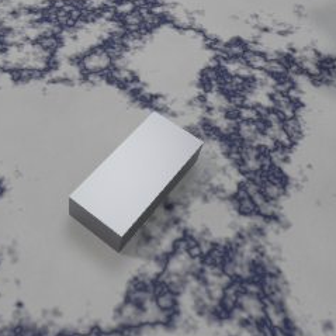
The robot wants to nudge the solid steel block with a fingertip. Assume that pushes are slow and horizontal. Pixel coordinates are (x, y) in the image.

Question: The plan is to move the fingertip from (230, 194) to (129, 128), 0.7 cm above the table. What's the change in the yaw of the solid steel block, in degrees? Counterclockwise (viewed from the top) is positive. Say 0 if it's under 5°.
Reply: 54
